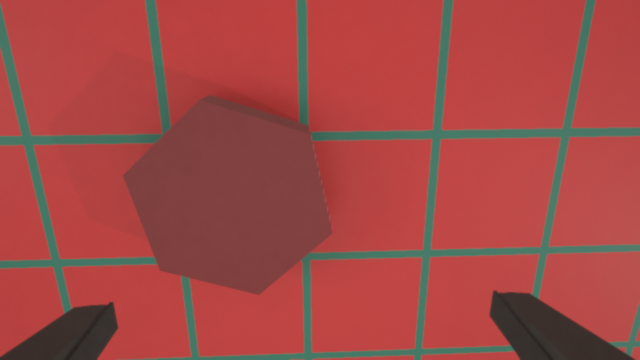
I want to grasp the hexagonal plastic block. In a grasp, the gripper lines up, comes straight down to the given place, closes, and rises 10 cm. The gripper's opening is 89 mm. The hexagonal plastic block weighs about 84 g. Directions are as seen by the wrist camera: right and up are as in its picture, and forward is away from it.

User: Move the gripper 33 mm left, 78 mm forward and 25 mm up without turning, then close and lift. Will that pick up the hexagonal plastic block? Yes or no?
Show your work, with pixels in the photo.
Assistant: Open fingertips: (133, 194) and (337, 190)
Their height above the table: 5 mm
Way in: clear.
The fingers overlap it by 14 mm from their tips.
Width at the pads: 77 mm
Once gripped, the pads press on it about 10° from head-on.
Weight: about 84 g
Center of mass: (235, 197), 0 mm horizontally from the middle of where it's gripped
The pads can hold that.
Answer: Yes
